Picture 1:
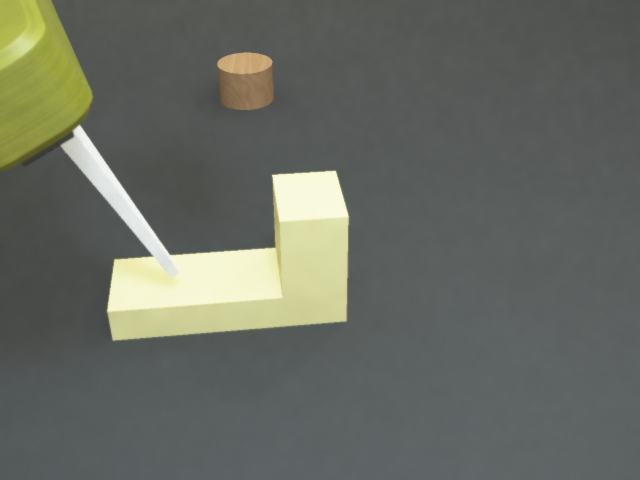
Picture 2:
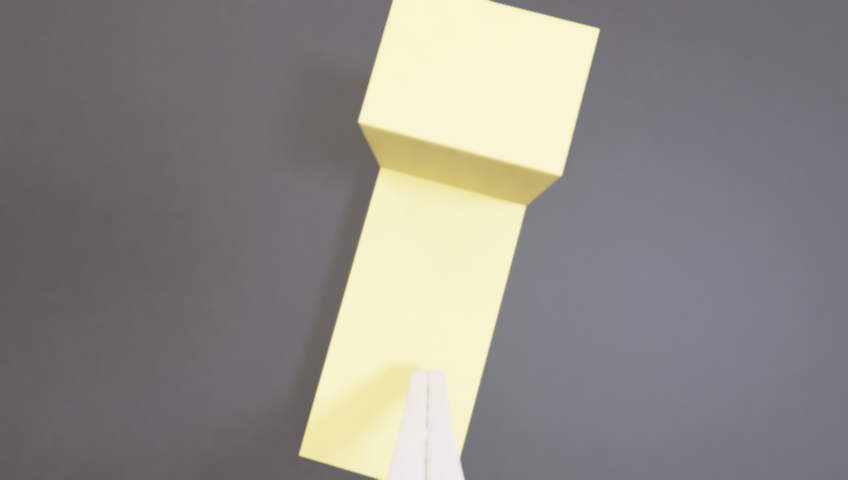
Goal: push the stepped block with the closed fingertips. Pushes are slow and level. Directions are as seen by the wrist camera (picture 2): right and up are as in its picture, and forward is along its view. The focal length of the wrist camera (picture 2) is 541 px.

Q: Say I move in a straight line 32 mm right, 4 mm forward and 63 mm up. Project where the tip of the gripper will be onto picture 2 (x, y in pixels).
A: (552, 128)

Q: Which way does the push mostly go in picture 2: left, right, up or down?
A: up

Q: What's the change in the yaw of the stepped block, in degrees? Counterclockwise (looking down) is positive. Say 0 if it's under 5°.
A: 19

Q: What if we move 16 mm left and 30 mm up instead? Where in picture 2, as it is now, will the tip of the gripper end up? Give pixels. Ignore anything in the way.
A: (365, 256)

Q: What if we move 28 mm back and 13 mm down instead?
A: (429, 477)

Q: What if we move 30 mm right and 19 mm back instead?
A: (567, 397)

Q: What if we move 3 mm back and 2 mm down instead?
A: (428, 386)

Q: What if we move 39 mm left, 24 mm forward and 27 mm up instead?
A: (293, 265)

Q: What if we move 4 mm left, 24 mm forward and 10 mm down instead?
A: (413, 388)
